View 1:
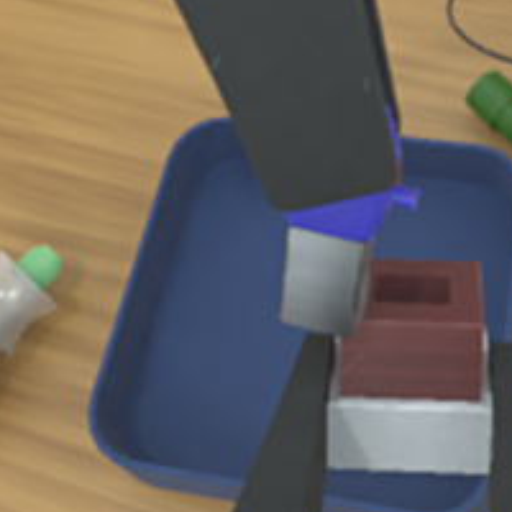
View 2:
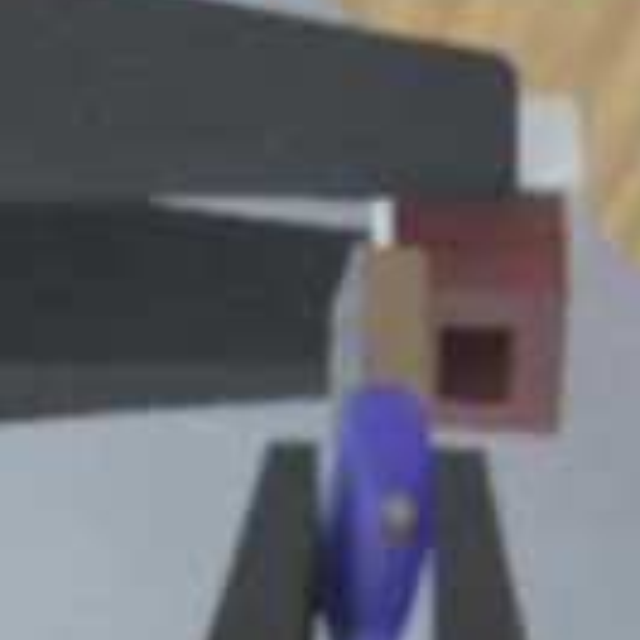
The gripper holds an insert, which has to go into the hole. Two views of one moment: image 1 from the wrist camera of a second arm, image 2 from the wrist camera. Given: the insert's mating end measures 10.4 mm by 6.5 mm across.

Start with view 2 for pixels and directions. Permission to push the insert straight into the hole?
No. Swing the insert's back end 5 degrees nearer to the camera, pivoting on its tip. Turn it 12 degrees anticlockwise, as seen from its back end. Move the insert 8.7 mm to the right and 12.3 mm further from the camera. Then guide it straight in.
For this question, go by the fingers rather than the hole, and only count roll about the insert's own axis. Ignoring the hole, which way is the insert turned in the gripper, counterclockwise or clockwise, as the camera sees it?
It's turned clockwise in the gripper.
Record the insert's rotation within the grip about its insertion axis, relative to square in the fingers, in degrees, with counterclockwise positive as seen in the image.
-12°
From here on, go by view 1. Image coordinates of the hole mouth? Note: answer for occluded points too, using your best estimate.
[412, 288]
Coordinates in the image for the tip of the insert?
[322, 318]
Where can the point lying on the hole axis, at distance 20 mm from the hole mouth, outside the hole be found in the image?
[415, 165]
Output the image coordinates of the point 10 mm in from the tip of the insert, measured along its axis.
[329, 255]
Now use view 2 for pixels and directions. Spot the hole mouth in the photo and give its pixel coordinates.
[475, 365]
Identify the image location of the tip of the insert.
[381, 278]
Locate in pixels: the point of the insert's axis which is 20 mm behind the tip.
[375, 481]
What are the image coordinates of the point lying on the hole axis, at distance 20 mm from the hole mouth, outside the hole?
[476, 556]
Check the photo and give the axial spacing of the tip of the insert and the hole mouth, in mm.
0.7 mm
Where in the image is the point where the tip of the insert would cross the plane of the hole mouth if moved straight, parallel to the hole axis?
[381, 272]
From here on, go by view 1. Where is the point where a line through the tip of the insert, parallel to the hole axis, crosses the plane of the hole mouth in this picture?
[322, 322]
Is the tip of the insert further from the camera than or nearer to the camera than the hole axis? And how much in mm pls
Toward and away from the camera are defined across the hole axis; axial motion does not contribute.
nearer, 8.2 mm
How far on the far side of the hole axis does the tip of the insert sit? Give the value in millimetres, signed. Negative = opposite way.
-8.2
